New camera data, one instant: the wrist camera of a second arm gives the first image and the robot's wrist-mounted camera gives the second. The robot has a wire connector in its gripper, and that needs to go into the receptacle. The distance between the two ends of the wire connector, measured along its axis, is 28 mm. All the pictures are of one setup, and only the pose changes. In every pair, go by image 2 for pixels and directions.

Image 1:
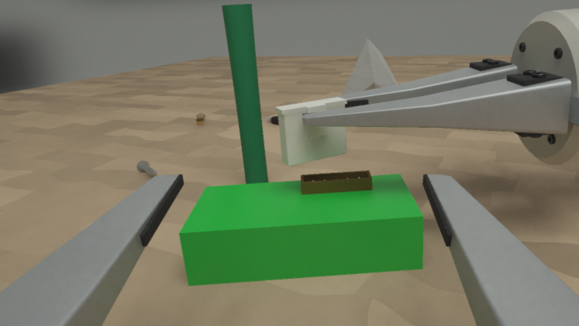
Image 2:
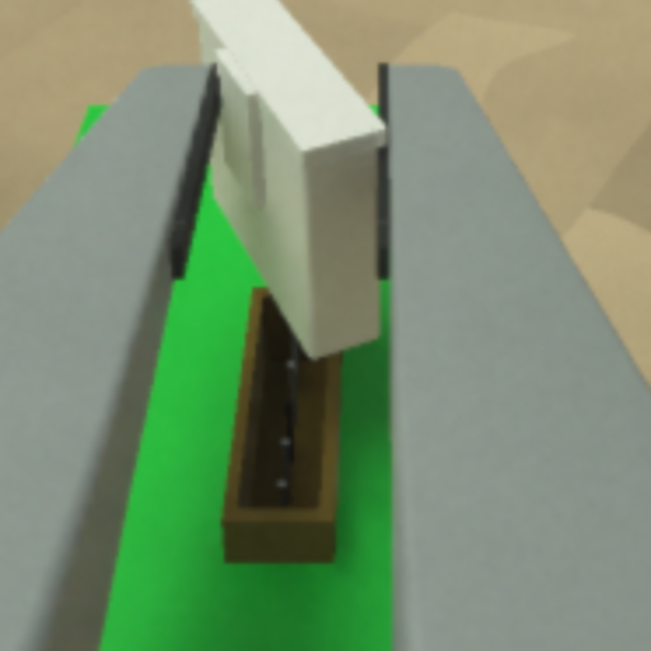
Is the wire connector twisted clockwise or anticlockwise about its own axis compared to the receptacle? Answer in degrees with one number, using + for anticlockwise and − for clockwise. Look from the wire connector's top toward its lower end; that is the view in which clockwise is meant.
25.3
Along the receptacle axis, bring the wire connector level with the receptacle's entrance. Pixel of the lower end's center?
x=293, y=332

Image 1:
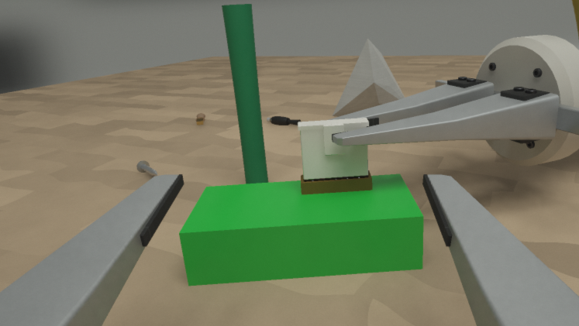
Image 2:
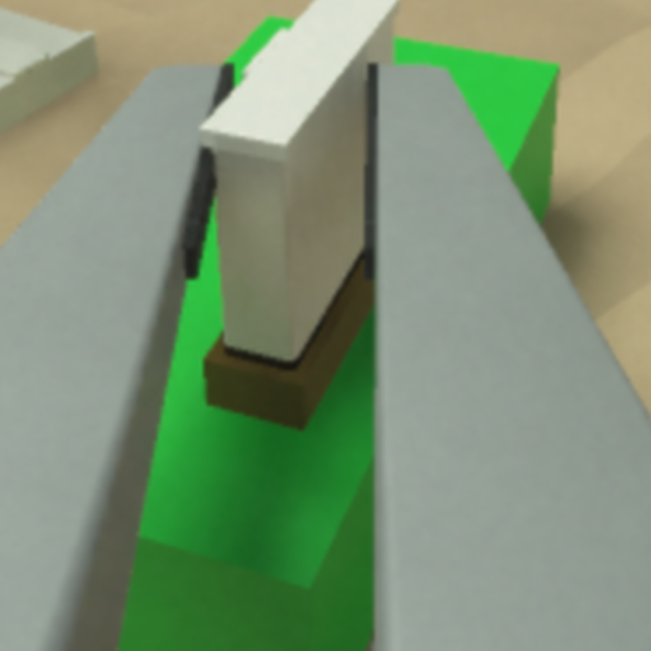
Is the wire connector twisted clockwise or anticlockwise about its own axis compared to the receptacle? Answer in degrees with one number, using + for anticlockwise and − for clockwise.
0.2
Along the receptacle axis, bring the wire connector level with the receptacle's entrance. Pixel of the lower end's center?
x=315, y=271

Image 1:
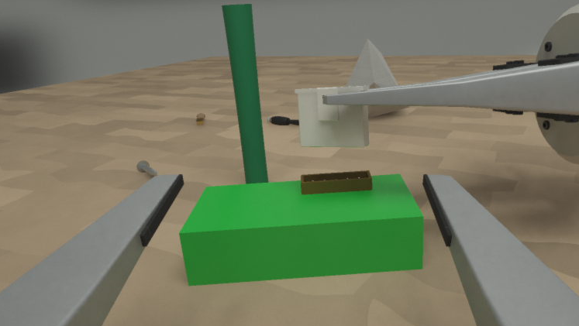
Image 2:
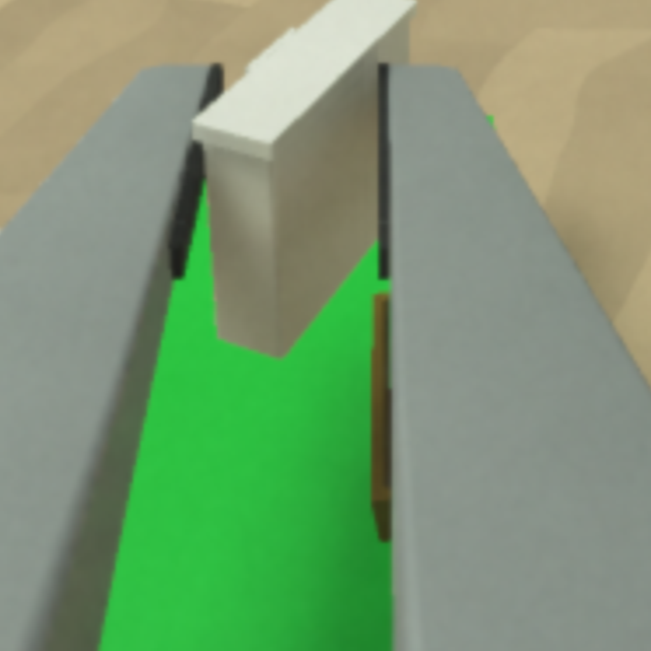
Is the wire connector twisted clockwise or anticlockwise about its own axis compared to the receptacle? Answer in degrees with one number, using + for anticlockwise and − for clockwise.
-25.5
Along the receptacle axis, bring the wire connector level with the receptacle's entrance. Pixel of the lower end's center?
x=348, y=388

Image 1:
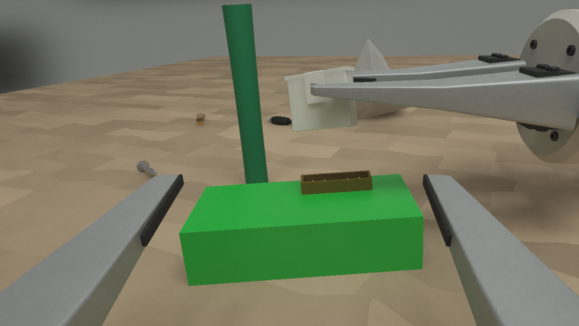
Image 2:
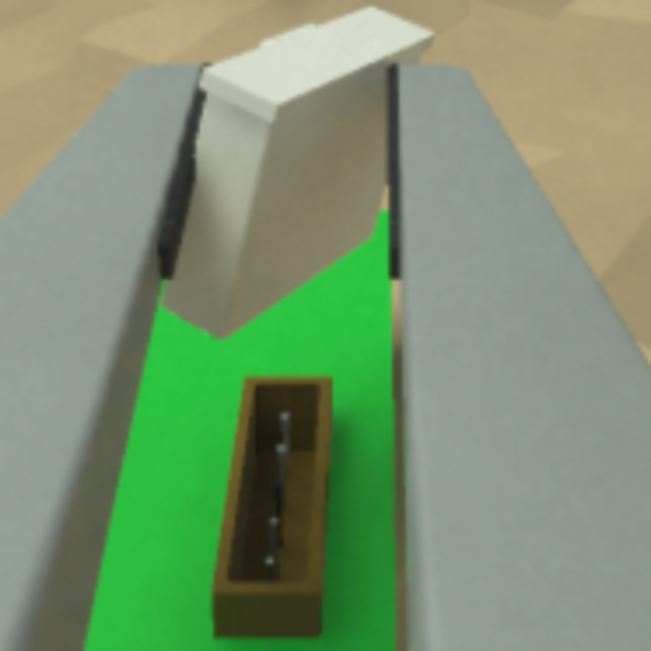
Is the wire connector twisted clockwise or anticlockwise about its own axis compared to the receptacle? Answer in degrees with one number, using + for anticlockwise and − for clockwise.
-29.6
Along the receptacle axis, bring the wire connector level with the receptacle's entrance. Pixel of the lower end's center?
x=280, y=448
